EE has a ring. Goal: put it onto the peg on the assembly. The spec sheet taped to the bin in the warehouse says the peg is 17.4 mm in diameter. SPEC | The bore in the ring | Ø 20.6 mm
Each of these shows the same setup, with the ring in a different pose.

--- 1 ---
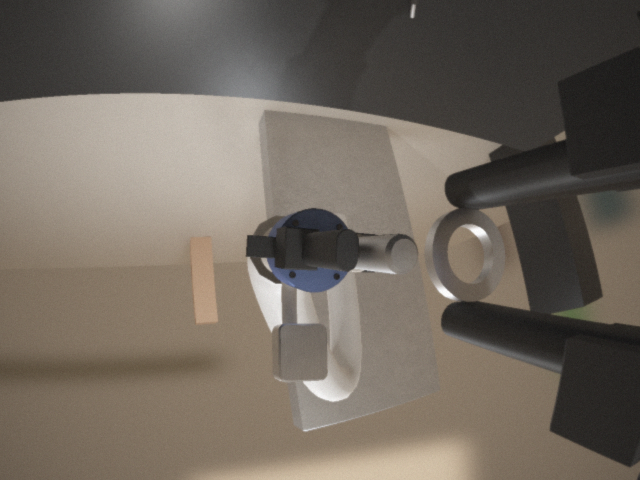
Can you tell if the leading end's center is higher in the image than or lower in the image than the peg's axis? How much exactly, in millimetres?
0 mm

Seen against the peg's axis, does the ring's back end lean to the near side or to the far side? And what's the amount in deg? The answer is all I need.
near side, 7 degrees

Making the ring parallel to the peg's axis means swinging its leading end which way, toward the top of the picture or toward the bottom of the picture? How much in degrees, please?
up, 6 degrees

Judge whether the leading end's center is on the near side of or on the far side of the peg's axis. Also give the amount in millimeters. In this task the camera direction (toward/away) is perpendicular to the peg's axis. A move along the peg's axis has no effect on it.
far side, 5 mm
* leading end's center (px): [462, 255]

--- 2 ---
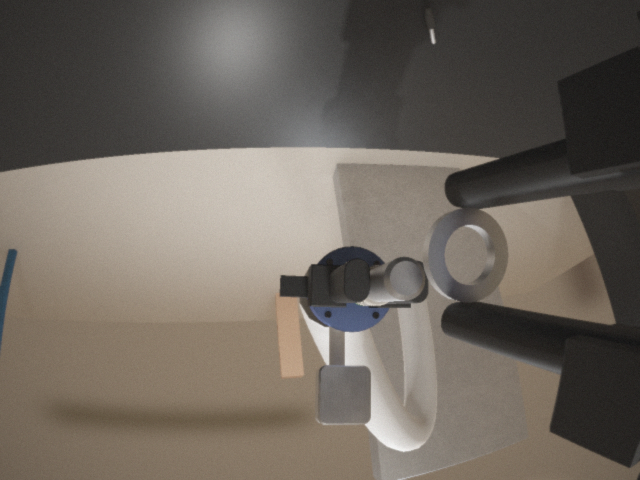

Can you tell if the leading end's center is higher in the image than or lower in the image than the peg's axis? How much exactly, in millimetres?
higher, 2 mm

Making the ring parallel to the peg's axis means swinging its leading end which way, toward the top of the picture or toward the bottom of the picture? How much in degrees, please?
down, 8 degrees

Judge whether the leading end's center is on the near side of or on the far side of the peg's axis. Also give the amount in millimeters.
far side, 18 mm
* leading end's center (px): [463, 255]

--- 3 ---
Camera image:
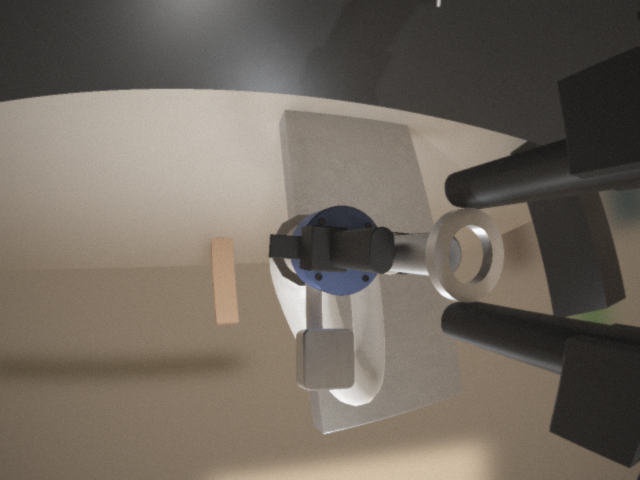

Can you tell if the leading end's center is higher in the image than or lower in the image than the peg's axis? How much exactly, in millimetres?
0 mm

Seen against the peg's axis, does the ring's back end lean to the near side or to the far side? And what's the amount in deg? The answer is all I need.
0 degrees

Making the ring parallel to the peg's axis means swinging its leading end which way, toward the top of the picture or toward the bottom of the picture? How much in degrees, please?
0 degrees

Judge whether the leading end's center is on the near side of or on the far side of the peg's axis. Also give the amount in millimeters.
0 mm
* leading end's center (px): [462, 254]

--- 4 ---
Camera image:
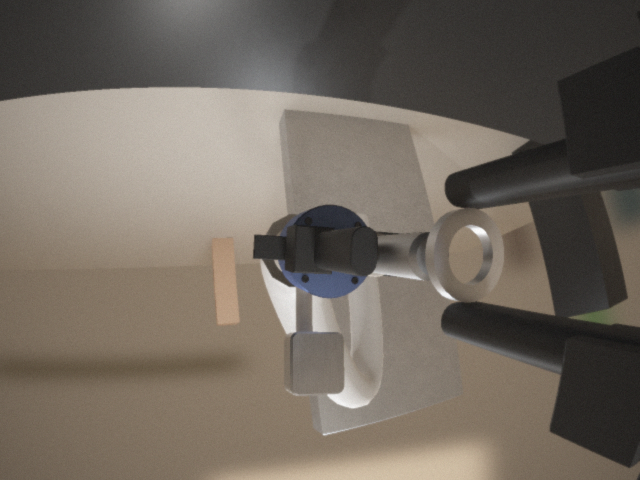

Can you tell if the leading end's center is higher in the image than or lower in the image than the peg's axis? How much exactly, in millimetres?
higher, 1 mm

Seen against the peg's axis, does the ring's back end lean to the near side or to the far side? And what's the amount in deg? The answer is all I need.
0 degrees

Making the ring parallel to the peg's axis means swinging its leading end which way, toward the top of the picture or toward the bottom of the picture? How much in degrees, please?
0 degrees

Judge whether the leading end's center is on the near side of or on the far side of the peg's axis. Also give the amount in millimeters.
far side, 11 mm
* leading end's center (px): [462, 254]

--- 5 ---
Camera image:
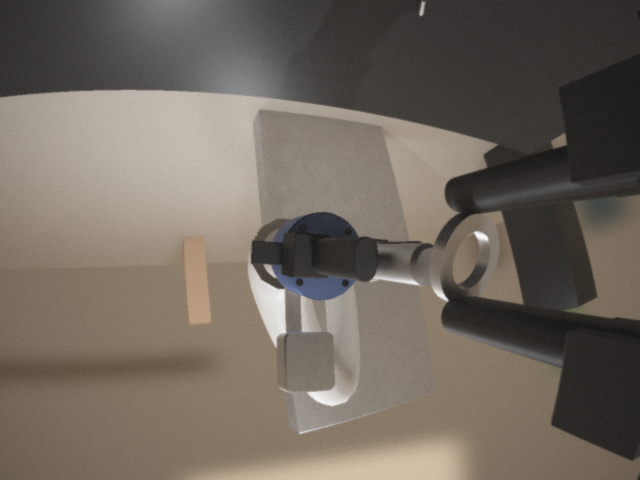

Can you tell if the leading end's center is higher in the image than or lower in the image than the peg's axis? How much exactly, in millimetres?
higher, 4 mm

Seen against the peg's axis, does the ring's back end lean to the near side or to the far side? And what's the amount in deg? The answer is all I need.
far side, 7 degrees

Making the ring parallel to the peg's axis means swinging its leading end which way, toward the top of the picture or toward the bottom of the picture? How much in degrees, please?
down, 13 degrees
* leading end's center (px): [461, 256]

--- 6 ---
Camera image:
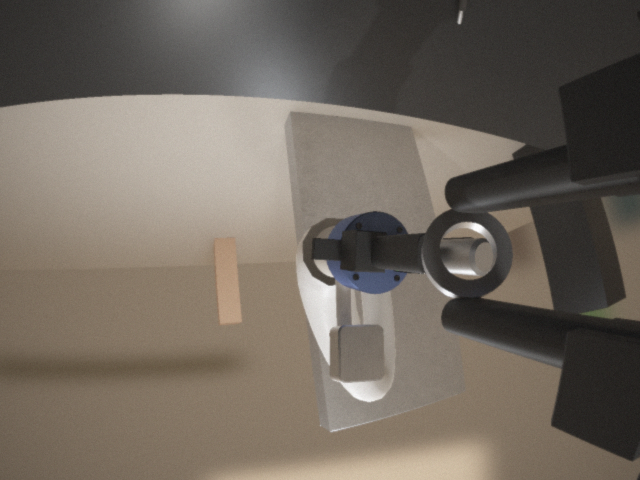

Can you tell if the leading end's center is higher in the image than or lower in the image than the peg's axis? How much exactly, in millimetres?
higher, 1 mm

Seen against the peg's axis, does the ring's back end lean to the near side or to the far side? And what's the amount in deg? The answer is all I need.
near side, 29 degrees

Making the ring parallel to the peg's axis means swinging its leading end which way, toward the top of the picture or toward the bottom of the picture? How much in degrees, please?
up, 17 degrees

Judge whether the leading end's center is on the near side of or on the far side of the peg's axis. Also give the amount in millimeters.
near side, 29 mm
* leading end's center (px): [465, 254]

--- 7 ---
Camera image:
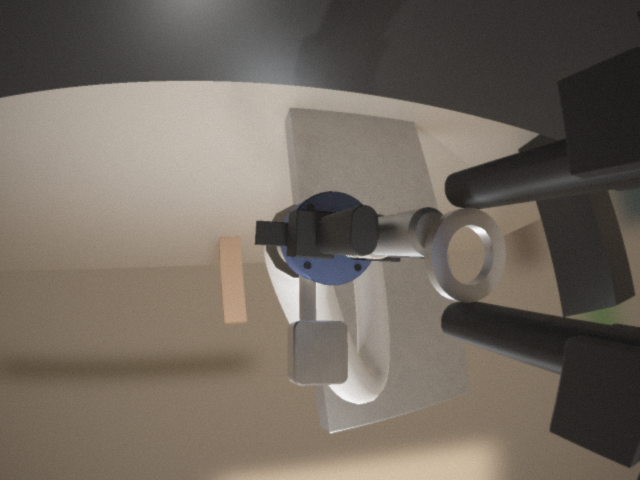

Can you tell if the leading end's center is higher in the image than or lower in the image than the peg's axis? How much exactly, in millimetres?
lower, 8 mm

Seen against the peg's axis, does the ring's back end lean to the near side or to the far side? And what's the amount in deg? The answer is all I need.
near side, 3 degrees

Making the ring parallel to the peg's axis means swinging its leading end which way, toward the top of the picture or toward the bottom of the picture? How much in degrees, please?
0 degrees

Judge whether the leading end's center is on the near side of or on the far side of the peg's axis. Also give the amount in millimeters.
far side, 12 mm
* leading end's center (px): [462, 254]

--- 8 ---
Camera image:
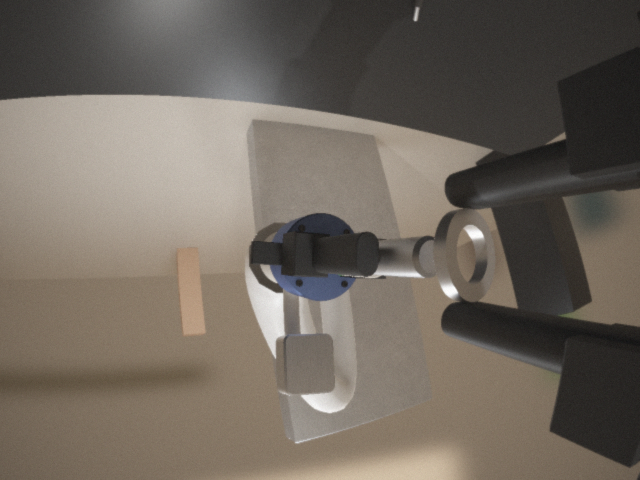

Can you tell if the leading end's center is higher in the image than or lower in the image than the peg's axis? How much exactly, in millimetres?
0 mm

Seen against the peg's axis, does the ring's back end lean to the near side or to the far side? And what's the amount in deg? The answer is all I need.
far side, 11 degrees

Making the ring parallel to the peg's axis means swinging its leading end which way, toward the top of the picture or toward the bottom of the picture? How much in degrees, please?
up, 3 degrees

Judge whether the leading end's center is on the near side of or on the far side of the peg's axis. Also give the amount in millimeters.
near side, 2 mm
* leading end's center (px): [460, 255]
